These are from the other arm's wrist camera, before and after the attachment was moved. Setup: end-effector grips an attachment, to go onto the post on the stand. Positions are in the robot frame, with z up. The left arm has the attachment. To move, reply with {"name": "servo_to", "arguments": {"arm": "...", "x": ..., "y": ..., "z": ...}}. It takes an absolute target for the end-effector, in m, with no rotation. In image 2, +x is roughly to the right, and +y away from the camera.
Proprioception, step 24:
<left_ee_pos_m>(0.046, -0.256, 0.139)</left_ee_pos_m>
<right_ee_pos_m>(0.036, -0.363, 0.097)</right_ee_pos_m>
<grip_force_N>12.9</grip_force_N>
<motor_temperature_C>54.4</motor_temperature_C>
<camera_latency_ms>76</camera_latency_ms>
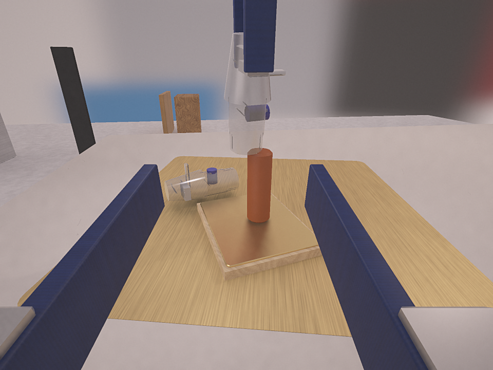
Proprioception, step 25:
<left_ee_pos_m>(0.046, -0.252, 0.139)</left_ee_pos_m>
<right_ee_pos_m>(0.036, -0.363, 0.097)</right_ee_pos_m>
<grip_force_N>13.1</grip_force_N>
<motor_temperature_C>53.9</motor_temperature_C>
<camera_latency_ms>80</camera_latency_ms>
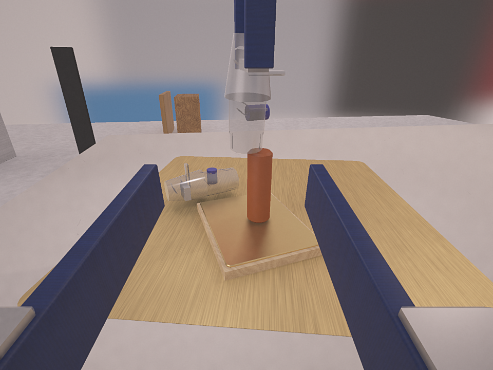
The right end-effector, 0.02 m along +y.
{"name": "servo_to", "arguments": {"arm": "right", "x": 0.036, "y": -0.343, "z": 0.097}}
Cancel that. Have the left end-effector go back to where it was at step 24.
{"name": "servo_to", "arguments": {"arm": "left", "x": 0.046, "y": -0.256, "z": 0.139}}
